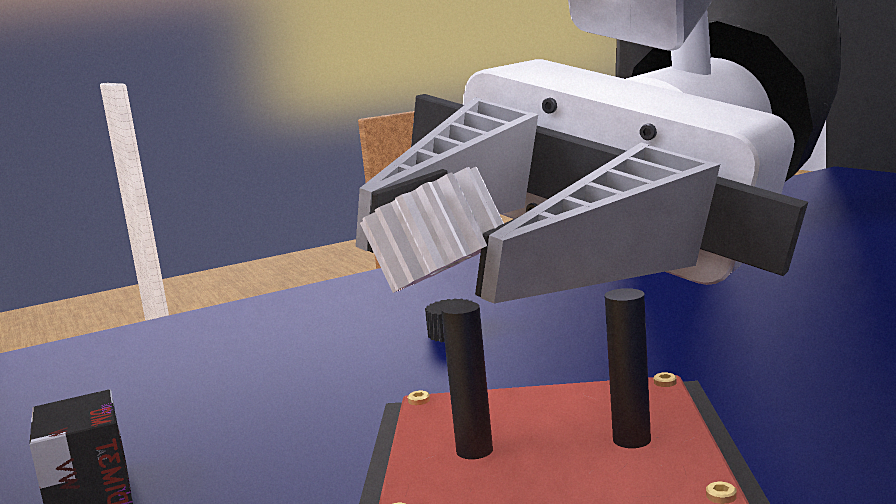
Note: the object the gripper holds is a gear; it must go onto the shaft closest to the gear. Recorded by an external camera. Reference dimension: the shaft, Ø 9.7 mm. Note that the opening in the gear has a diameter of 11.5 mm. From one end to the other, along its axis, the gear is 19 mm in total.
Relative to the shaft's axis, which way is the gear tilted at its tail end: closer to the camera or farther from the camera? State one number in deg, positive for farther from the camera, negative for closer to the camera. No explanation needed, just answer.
17
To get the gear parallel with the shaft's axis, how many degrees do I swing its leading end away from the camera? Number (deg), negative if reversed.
17
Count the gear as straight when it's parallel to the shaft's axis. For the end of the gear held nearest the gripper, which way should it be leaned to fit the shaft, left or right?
right
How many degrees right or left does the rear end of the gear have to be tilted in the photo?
20° right.
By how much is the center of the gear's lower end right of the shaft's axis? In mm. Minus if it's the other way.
-1.1
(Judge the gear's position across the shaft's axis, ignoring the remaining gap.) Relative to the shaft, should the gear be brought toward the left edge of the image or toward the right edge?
It should be brought toward the right edge.
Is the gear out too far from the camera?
No
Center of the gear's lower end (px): (451, 264)
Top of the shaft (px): (460, 307)
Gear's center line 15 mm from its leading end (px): (425, 209)
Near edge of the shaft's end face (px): (460, 313)
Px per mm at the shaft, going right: 4.0
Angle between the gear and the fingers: 88°
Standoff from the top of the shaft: 12.3 mm
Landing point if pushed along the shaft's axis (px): (456, 313)
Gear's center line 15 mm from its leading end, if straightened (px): (445, 204)
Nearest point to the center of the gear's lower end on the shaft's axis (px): (455, 260)
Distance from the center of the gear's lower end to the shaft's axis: 4.3 mm
